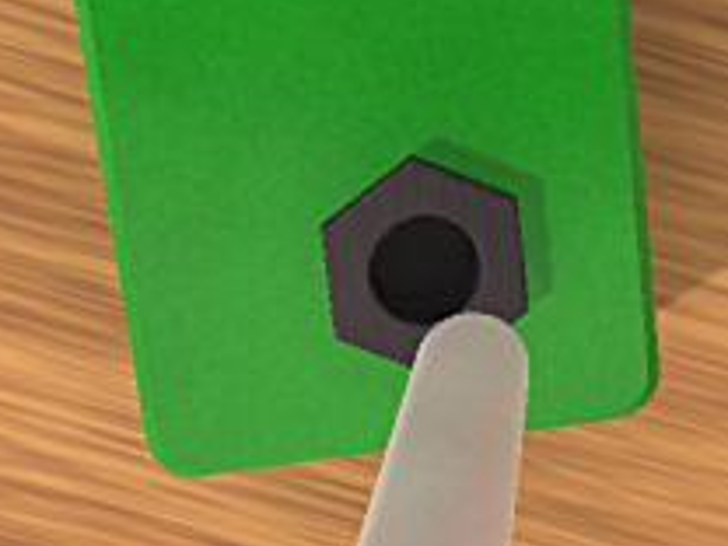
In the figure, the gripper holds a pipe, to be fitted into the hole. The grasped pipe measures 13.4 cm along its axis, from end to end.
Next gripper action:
Tilt the pipe's rear end 7° right, pivoting on its tip. Shift the pipe 3 mm left and 4 mm up in the image. Then guide it straight in.

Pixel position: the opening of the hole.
(425, 271)

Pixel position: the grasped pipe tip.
(472, 368)

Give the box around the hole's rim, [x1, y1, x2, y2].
[370, 216, 481, 325]

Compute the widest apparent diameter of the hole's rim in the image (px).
112 px

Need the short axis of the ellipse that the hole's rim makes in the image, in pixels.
107 px

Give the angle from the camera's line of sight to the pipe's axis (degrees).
13°

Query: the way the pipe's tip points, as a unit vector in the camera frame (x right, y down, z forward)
[0.20, -0.33, 0.92]

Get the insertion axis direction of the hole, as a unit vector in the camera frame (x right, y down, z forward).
[0.07, -0.35, 0.93]

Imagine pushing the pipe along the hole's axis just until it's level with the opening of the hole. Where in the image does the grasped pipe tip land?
(454, 314)

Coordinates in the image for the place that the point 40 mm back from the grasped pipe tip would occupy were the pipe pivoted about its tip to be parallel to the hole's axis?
(528, 540)

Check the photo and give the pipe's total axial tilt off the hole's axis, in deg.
8°
